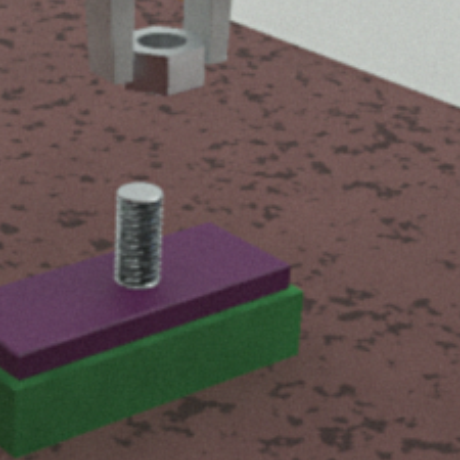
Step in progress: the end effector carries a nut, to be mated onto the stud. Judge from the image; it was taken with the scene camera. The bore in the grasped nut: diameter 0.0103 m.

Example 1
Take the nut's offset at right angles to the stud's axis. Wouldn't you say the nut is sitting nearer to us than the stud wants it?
Yes
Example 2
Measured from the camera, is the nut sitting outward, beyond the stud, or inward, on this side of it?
Inward
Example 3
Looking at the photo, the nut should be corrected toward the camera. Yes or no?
No
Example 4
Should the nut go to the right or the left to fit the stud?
It should go to the left.
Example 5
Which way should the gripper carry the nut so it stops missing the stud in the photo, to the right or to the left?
It should carry it to the left.
